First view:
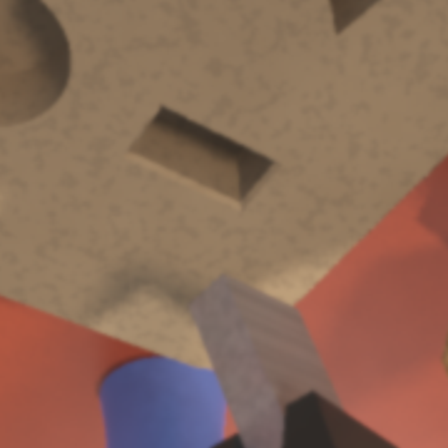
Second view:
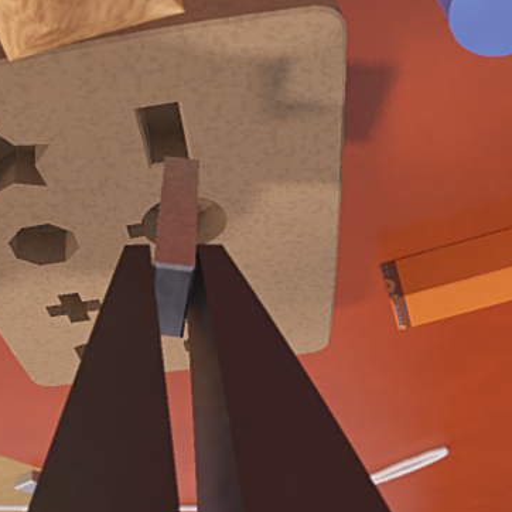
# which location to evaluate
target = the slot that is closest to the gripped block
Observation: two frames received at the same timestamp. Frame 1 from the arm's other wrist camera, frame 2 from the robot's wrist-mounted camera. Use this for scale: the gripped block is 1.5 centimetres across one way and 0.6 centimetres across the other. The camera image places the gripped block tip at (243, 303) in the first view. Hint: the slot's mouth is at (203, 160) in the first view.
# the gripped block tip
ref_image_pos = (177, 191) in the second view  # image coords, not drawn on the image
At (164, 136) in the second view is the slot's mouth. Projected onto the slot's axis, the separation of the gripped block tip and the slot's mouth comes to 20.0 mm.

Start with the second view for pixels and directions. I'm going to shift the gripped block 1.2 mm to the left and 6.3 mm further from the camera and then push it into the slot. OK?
No. Tilt the gripped block's back end 6° to the right and 16° further from the camera, pivoting on its tip. Twist it 14° anticlockwise, as seen from its back end. Then make that move, and guide it straight in.
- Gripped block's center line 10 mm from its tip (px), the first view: (271, 368)
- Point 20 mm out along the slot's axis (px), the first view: (207, 277)
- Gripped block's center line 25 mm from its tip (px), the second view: (170, 283)
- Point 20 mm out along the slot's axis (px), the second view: (173, 213)
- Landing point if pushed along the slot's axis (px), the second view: (168, 113)
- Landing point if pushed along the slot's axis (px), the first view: (236, 188)

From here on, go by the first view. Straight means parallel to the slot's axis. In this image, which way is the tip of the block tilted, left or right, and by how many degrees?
Left, 16 degrees

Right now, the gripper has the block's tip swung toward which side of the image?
Left

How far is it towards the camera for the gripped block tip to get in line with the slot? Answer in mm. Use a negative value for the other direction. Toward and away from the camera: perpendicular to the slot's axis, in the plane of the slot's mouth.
5.0

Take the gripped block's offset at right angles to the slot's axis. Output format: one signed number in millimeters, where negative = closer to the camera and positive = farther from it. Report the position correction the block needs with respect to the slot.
-5.0
